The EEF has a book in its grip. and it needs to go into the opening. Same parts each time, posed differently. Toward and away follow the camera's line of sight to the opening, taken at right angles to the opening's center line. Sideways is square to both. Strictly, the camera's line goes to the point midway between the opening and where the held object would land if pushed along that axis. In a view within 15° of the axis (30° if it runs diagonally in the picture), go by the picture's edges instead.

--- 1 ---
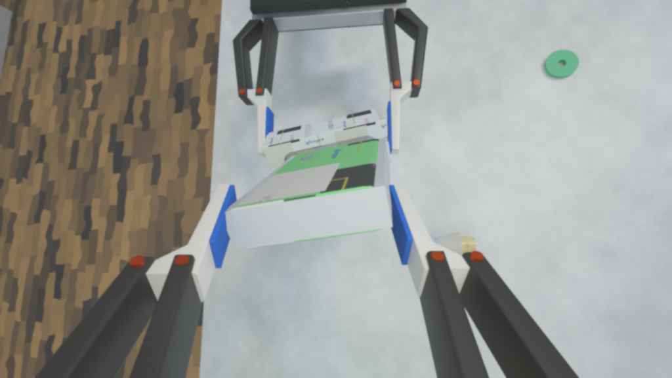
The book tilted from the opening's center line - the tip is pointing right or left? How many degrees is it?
Right, 10°
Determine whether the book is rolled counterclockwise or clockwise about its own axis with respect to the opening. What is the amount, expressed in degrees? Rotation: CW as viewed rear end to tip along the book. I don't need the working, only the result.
Counterclockwise, 1°
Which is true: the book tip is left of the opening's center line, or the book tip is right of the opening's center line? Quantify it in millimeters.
Right, 5.8 mm
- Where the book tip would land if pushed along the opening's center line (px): (338, 153)
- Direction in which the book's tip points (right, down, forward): [0.14, -0.32, 0.94]

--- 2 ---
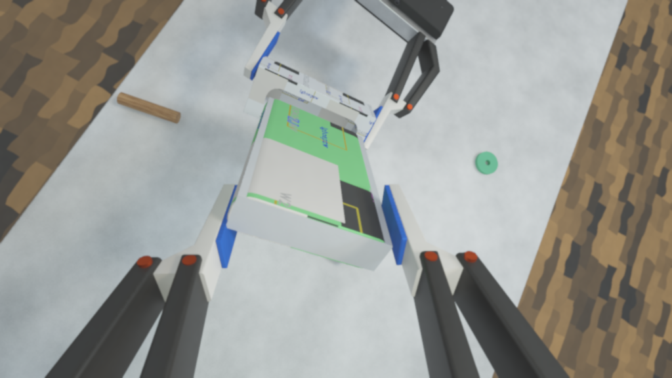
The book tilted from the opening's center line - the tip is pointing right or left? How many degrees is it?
0°
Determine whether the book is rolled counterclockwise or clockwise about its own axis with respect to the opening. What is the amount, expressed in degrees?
0°
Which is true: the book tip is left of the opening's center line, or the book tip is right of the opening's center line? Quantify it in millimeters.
Right, 0.1 mm
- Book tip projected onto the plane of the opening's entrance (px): (312, 117)
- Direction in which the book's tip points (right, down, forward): [-0.06, -0.57, 0.82]

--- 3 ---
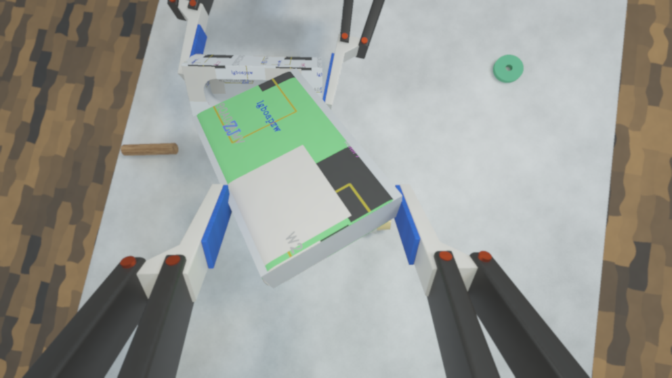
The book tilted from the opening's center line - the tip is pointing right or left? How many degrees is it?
Left, 31°
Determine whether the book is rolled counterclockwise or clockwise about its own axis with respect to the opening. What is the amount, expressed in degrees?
Counterclockwise, 16°
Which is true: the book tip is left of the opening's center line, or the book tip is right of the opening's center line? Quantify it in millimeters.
Left, 3.0 mm
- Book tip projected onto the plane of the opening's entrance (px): (255, 90)
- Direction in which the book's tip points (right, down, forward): [-0.49, -0.71, 0.51]

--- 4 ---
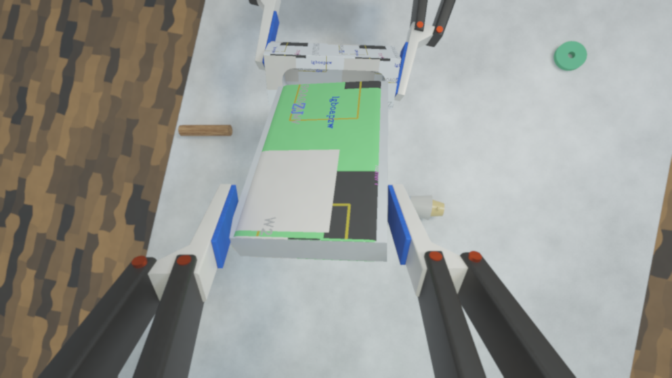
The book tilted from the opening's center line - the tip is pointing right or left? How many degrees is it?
Right, 7°
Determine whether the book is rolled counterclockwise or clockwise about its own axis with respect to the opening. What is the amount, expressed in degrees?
Counterclockwise, 9°
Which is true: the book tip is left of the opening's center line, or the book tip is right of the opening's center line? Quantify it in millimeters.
Left, 1.0 mm
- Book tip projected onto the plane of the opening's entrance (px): (332, 81)
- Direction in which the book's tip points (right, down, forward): [0.10, -0.79, 0.60]
